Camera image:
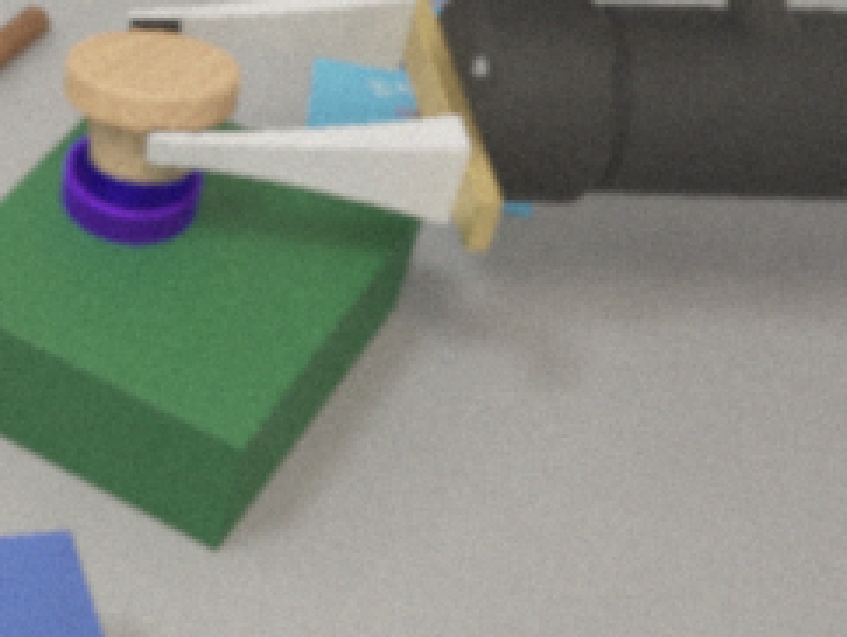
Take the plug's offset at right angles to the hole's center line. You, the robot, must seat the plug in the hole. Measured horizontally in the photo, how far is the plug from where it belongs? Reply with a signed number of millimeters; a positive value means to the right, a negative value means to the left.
+2 mm

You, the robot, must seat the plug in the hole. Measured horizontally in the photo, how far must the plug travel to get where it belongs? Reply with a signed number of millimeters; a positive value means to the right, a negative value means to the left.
-2 mm

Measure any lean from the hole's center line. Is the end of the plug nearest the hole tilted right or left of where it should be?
right

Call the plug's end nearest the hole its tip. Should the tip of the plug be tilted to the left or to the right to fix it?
The tip should be tilted to the left.

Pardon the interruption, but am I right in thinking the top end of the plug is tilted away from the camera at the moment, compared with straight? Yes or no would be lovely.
Yes
